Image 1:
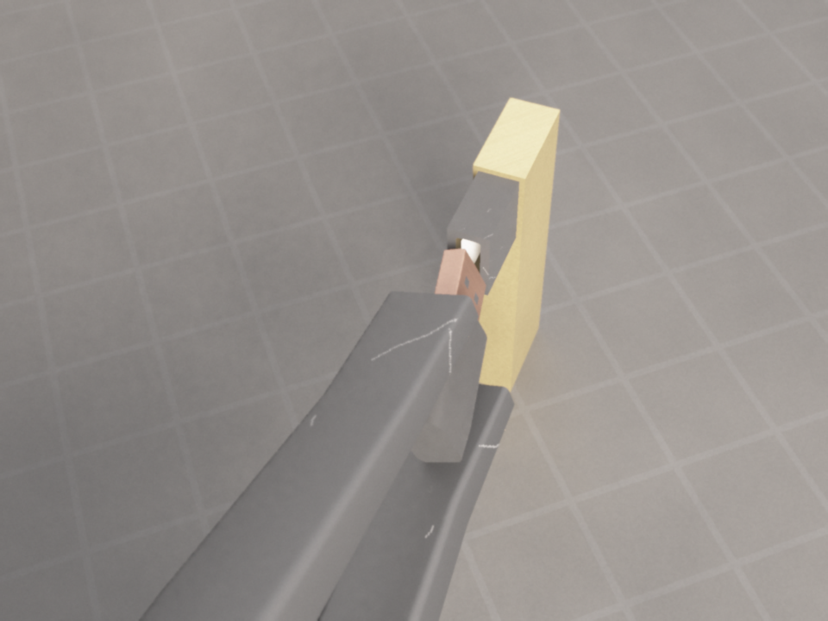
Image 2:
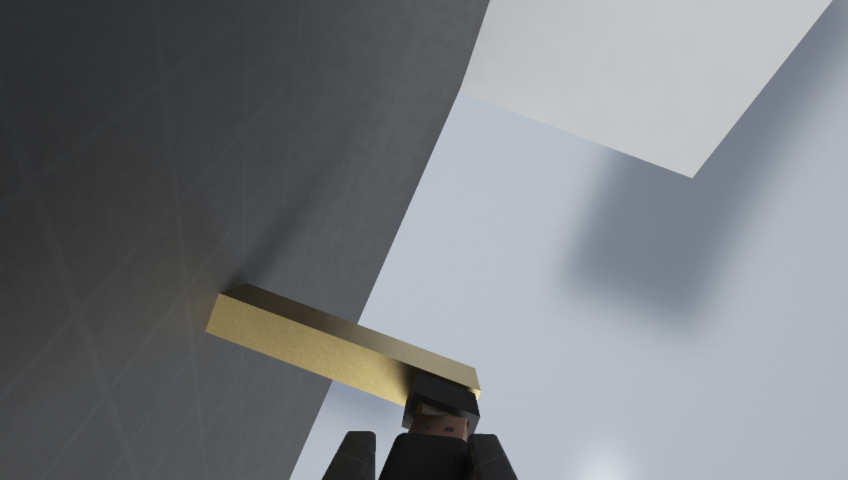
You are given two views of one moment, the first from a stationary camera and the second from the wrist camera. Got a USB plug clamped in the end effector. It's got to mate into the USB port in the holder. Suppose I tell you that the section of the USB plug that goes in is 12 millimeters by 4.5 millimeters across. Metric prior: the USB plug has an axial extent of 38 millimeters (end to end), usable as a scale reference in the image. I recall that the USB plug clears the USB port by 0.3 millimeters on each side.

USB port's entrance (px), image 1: (467, 262)
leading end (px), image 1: (465, 267)
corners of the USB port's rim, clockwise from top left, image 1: (455, 237), (480, 244), (479, 287), (455, 280)
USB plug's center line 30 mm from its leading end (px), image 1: (437, 402)
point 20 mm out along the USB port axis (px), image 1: (428, 339)
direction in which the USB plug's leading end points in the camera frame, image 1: [0.19, -0.82, 0.54]
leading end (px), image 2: (440, 424)
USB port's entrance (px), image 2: (440, 421)
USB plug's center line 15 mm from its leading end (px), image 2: (429, 462)
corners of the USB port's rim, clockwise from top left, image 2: (419, 402), (470, 421), (462, 441), (411, 422)
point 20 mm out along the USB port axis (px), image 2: (441, 460)
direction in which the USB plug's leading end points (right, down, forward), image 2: [0.18, -0.19, 0.96]
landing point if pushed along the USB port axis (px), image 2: (440, 422)
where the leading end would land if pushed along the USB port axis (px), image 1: (468, 262)
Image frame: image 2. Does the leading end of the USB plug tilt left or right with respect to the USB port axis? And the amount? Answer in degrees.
right, 9 degrees
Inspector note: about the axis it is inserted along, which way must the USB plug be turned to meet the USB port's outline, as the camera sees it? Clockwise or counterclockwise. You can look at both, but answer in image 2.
clockwise
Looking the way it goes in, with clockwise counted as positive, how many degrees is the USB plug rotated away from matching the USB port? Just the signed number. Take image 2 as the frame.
-19
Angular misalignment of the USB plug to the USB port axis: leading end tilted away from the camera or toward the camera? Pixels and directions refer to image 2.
toward
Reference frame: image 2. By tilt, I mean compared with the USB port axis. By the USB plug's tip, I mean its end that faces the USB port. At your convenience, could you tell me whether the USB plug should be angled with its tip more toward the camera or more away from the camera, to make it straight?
Away
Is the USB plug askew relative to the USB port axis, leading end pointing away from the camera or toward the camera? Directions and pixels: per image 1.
toward
